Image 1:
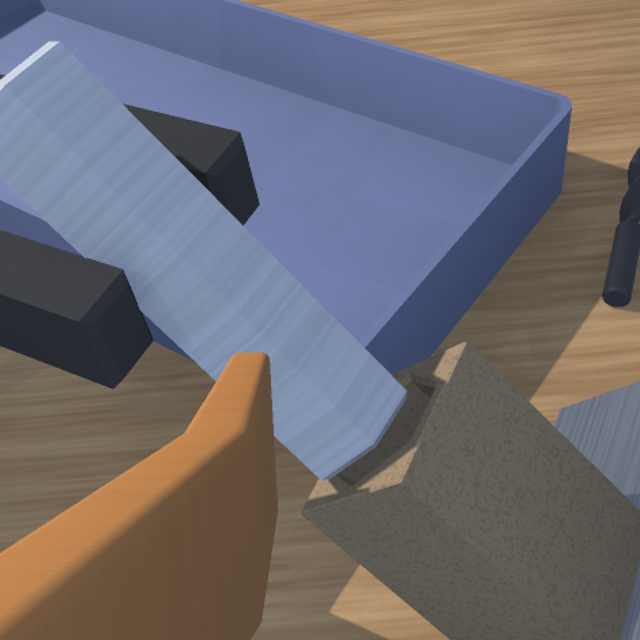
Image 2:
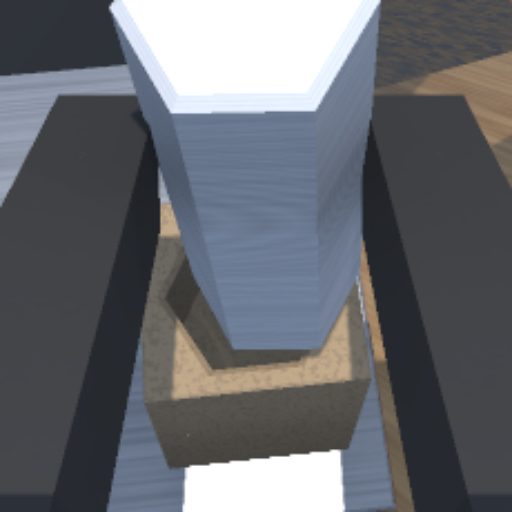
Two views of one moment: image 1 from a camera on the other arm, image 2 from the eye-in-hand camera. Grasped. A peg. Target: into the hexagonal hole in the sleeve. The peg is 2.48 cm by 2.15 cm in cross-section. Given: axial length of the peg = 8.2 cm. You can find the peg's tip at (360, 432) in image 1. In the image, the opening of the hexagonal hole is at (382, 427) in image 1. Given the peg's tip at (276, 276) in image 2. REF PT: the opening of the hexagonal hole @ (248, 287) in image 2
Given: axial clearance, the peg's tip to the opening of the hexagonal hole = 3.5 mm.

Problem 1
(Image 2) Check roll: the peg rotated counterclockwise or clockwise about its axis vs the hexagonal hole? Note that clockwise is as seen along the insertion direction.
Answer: clockwise
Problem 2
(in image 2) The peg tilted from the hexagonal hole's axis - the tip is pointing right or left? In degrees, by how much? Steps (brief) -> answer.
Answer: Tip at (276, 276)
50 mm back along its center line: (260, 141)
If it were straight, that would be at (281, 138)
The difference has a component of 21.0 px left
At about 8.8 px/mm, that's 21.0 / 8.8 = 2.4 mm
Its tail end leans asin(2.4 / 50) = 3° that way, so its tip points right
So: 3° right
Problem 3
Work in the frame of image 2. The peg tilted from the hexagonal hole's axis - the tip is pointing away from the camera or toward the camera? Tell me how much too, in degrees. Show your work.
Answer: Tip at (276, 276)
50 mm back along its center line: (260, 141)
If it were straight, that would be at (281, 138)
The difference has a component of 2.3 px toward the camera
At about 8.21 px/mm, that's 2.3 / 8.21 = 0.3 mm
Its tail end leans asin(0.3 / 50) = 0° that way
So: 0°
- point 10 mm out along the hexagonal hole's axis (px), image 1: (343, 392)
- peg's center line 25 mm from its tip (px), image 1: (262, 336)
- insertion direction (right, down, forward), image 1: [0.70, 0.65, 0.29]
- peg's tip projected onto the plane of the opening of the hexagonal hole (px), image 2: (276, 283)
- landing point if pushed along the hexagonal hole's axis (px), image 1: (374, 444)
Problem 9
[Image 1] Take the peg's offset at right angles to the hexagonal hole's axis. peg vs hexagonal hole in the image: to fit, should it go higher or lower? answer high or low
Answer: high
